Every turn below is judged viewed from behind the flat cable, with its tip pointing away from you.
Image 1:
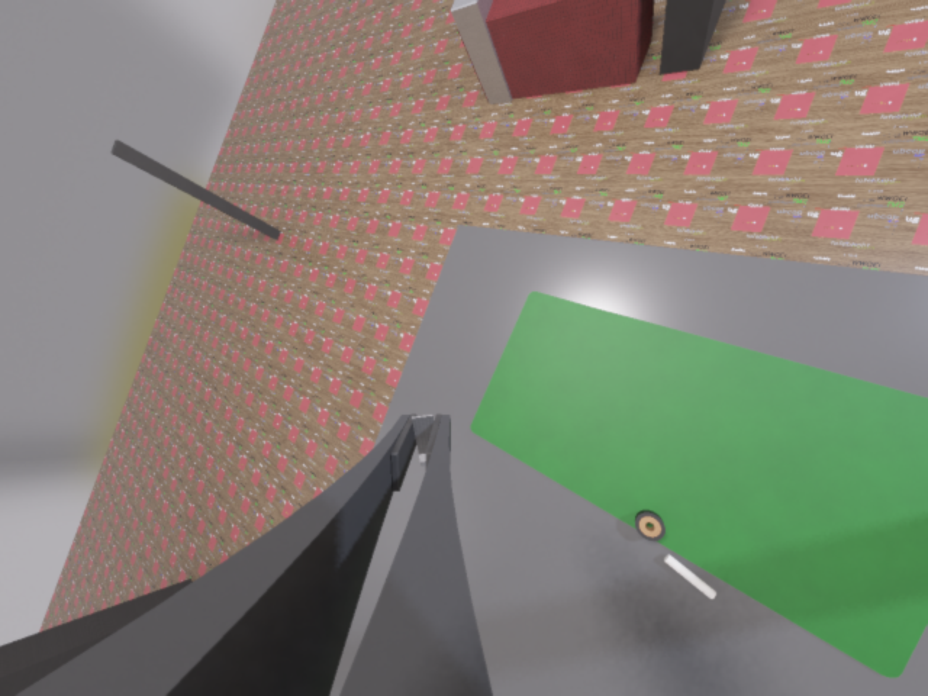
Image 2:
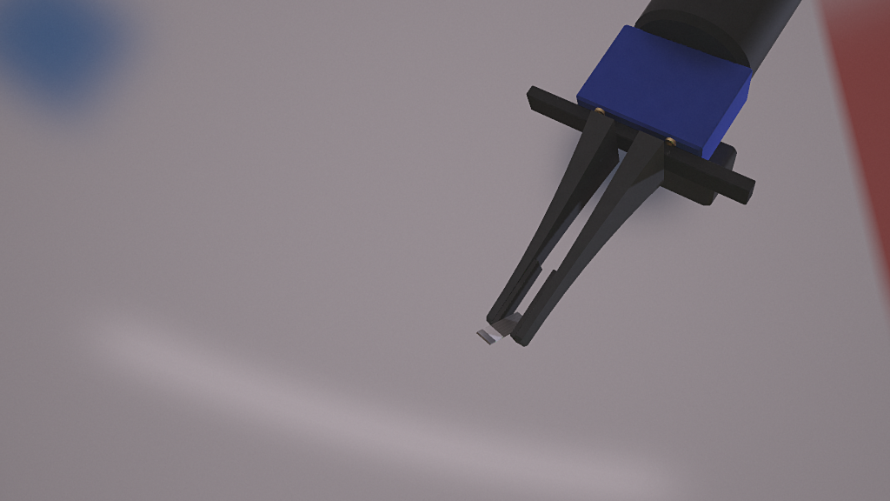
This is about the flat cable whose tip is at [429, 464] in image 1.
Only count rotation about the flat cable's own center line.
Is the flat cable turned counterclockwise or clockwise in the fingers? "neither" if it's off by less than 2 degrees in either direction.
counterclockwise

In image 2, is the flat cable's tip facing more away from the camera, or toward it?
toward
